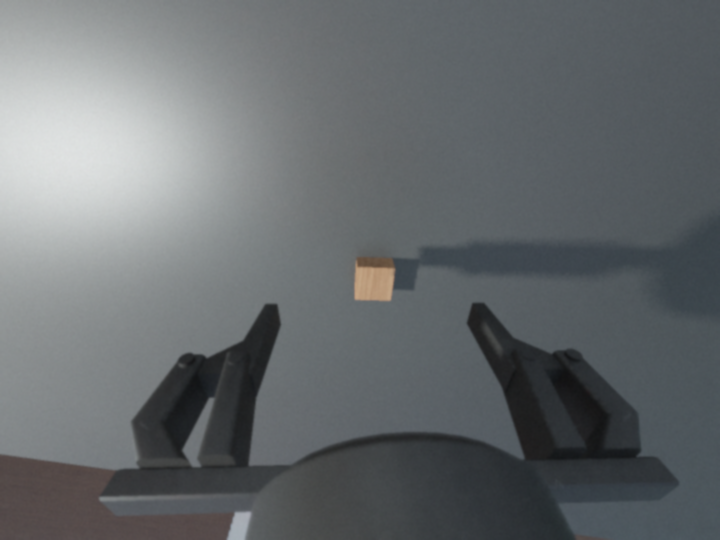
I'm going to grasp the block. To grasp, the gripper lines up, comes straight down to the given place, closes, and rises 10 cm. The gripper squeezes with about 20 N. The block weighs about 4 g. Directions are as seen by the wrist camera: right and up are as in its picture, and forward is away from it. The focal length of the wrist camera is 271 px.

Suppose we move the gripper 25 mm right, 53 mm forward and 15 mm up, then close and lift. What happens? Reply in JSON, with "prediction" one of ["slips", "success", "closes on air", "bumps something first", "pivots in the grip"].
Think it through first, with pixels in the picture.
Open fingertips: (344, 276) and (474, 276)
Their height above the table: 6 mm
Way in: clear.
The fingers overlap it by 7 mm from their tips.
Width at the pads: 21 mm
Once gripped, the pads press on it head-on.
Weight: about 4 g
Center of mass: (373, 278), 1 mm horizontally from the middle of where it's gripped
The pads can hold that.
Answer: {"prediction": "success"}

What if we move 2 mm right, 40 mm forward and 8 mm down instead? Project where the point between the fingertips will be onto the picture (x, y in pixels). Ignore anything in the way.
(374, 315)

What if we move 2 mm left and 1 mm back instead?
(370, 314)

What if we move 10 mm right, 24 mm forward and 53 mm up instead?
(390, 204)

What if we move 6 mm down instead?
(375, 327)

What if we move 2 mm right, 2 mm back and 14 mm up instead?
(379, 281)

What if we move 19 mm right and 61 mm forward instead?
(398, 298)

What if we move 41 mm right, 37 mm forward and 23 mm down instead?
(443, 343)

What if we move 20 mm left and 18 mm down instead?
(329, 356)
